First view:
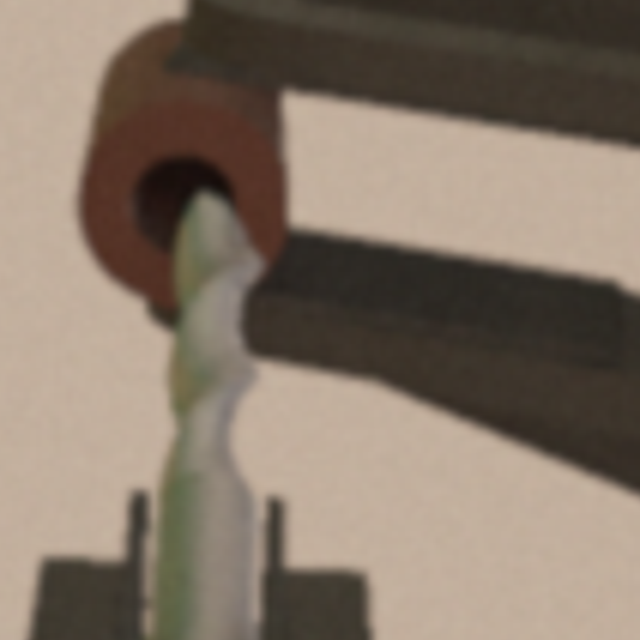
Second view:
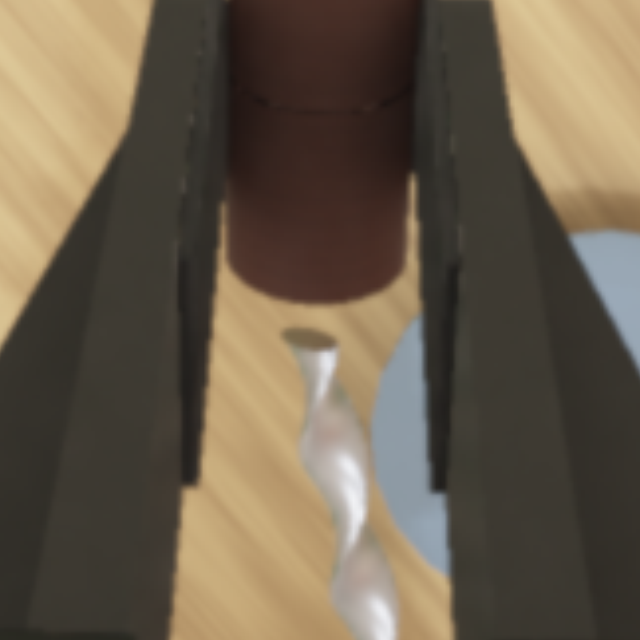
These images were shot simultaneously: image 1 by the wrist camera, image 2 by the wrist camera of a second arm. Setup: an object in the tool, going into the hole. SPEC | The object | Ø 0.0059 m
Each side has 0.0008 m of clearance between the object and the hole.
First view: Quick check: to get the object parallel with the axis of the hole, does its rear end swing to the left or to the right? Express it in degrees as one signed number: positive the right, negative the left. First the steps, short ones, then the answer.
Leading end at [221, 230]
30 mm back along its center line: [209, 463]
If it were straight, that would be at [218, 367]
The difference has a component of 9.2 px to the left
At about 17.13 px/mm, that's 9.2 / 17.13 = 0.5 mm
Its rear end leans asin(0.5 / 30) = 1° that way, so its leading end points to the right
Answer: 1
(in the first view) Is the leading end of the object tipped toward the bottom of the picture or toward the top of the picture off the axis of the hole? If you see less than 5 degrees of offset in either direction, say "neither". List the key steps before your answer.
Leading end at [221, 230]
30 mm back along its center line: [209, 463]
If it were straight, that would be at [218, 367]
The difference has a component of 99.5 px toward the bottom of the picture
At about 16.26 px/mm, that's 99.5 / 16.26 = 6.1 mm
Its rear end leans asin(6.1 / 30) = 12° that way, so its leading end points toward the top of the picture
Answer: Up
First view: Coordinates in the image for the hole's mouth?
[183, 205]
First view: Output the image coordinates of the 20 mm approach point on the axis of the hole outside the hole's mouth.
[177, 286]
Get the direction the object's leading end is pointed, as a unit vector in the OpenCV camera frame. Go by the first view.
[0.00, -0.43, 0.90]
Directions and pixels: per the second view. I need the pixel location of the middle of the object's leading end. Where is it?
[309, 339]
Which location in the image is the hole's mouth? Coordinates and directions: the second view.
[316, 251]
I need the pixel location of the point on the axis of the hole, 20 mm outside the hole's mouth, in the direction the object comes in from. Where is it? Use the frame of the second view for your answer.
[309, 453]
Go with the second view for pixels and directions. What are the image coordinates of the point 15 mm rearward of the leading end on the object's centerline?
[340, 489]
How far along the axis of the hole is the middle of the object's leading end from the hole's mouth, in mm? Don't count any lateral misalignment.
6.6 mm
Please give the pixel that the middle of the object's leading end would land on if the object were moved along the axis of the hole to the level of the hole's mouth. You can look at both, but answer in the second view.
[311, 270]
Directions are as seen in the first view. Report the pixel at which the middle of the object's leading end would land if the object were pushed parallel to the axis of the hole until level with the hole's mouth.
[221, 205]
